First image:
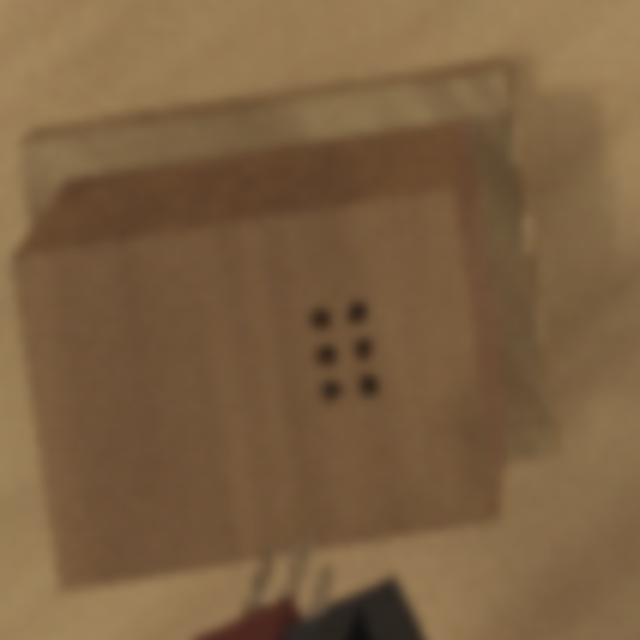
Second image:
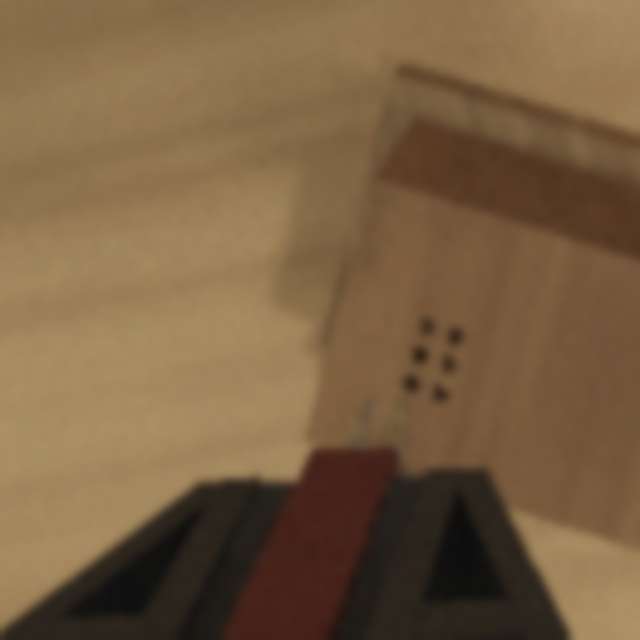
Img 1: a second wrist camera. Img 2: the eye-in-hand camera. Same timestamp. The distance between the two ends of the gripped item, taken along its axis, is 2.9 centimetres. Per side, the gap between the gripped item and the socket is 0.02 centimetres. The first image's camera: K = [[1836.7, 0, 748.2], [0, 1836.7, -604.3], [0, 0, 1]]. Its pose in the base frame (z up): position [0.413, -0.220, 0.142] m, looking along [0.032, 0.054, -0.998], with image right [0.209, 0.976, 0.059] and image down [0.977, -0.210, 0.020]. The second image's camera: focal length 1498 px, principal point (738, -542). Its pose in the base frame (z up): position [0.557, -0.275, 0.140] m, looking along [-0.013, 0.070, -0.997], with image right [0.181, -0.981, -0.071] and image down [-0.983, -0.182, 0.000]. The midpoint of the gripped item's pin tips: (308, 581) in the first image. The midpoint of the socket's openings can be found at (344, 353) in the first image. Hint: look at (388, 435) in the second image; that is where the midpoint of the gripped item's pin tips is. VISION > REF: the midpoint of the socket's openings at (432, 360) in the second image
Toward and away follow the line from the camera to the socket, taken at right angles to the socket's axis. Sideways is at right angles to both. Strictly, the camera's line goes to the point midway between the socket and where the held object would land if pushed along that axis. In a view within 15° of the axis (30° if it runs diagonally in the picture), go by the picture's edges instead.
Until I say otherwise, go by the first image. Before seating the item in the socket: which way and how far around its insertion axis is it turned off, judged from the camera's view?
counterclockwise 18°

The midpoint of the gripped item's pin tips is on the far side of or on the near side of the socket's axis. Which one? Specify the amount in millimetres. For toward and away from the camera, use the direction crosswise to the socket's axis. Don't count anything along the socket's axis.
4.4 mm to the far side

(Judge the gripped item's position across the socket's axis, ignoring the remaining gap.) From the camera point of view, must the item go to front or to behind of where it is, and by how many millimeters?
To front, 4.4 mm

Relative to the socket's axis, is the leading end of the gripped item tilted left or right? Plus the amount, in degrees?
2 degrees right

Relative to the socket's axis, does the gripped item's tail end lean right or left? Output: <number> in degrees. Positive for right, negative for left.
-2

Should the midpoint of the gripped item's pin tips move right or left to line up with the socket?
left

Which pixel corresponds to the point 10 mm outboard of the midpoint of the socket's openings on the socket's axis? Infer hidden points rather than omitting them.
(319, 438)

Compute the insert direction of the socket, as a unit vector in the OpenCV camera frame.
[-0.06, -0.02, 1.00]

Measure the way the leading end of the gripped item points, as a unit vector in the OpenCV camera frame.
[-0.02, -0.05, 1.00]

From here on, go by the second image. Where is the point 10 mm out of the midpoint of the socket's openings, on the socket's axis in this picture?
(397, 437)

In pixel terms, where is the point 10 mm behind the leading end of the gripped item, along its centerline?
(350, 531)

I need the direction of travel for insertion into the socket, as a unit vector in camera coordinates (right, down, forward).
[0.07, 0.00, 1.00]

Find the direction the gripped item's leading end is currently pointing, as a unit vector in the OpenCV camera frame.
[0.02, 0.01, 1.00]

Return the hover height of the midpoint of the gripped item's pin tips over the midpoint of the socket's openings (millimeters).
16.7

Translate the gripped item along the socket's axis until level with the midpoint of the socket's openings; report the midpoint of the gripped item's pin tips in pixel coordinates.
(448, 307)

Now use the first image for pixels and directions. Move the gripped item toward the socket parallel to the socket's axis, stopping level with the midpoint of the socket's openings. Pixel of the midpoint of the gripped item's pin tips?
(352, 420)
